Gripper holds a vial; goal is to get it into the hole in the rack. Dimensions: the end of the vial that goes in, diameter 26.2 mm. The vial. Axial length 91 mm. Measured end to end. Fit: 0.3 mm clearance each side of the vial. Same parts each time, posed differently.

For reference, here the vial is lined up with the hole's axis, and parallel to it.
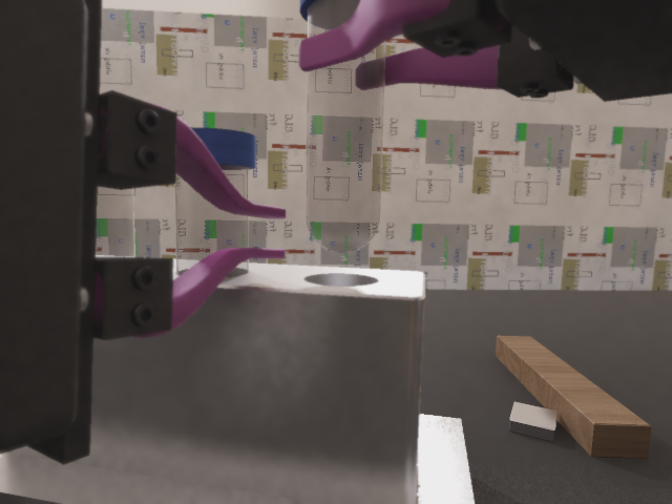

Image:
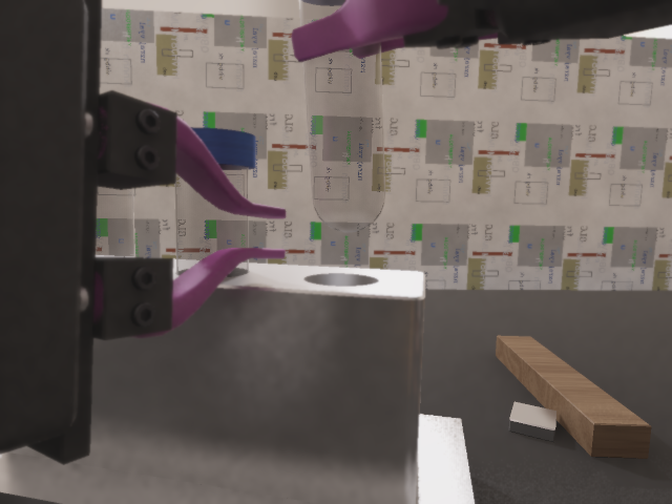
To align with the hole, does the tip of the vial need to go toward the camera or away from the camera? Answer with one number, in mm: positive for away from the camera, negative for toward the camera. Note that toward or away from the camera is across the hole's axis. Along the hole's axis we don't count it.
-3.7
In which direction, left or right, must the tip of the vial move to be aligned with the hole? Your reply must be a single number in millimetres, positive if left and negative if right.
2.8
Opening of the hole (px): (341, 279)
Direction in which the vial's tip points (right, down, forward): [0.05, 0.98, 0.19]

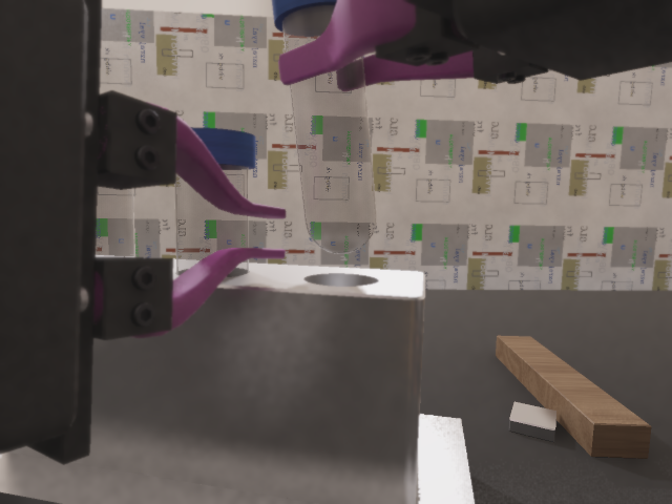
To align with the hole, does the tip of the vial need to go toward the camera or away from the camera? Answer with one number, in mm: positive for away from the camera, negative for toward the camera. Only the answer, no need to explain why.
-6.6
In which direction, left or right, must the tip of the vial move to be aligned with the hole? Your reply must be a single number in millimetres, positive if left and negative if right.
0.8
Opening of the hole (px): (341, 279)
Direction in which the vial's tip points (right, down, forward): [0.10, 0.98, 0.17]
